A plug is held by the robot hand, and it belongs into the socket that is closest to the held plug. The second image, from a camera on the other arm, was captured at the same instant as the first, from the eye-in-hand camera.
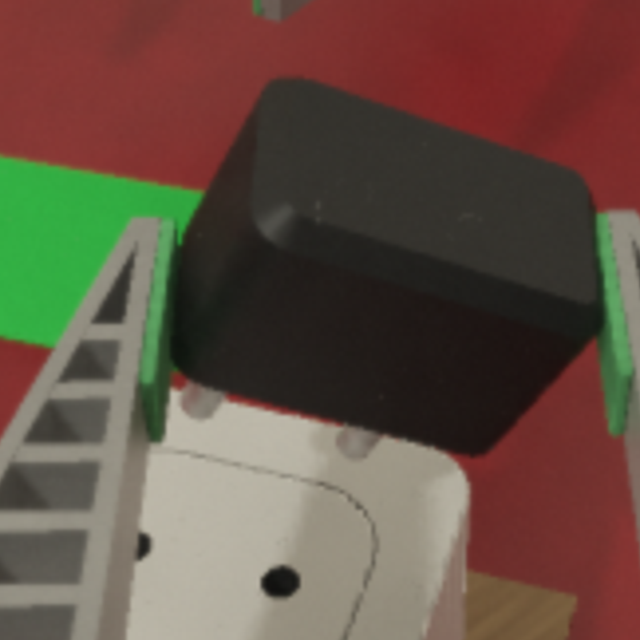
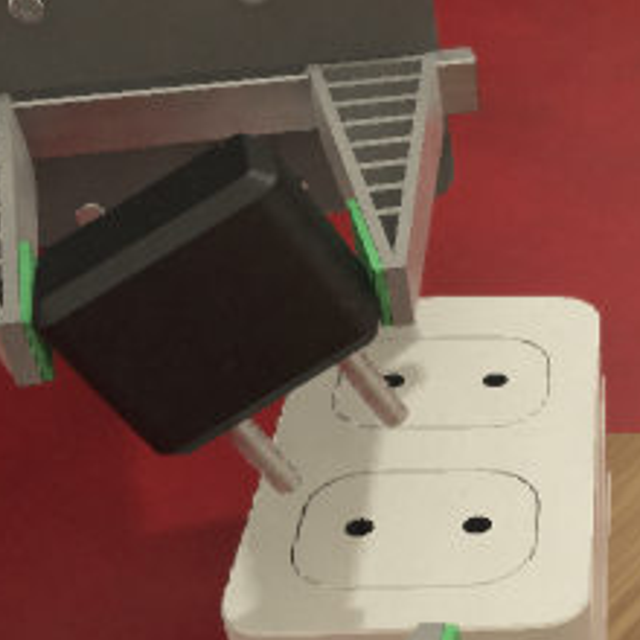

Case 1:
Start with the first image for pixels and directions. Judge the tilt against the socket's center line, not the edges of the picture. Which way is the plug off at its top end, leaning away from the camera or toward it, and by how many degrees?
Toward the camera, 11°

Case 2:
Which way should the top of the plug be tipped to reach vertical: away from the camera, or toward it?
away

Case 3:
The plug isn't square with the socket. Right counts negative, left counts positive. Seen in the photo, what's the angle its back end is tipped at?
-24°

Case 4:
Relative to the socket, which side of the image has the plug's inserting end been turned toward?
Left

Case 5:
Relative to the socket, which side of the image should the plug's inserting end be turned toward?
Right

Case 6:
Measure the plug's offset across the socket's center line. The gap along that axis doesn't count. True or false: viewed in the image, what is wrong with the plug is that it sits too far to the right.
True

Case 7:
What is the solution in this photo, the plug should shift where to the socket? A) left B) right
A

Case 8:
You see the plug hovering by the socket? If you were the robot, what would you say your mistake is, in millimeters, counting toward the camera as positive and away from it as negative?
-3 mm

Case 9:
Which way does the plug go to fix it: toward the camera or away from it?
Toward the camera, 3 mm.

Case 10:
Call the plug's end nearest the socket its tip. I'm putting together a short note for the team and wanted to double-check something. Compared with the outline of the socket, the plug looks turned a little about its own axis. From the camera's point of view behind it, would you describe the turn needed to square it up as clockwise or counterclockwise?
Clockwise

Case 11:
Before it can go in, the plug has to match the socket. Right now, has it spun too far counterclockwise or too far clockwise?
counterclockwise

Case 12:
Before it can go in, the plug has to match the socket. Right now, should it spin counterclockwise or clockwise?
clockwise
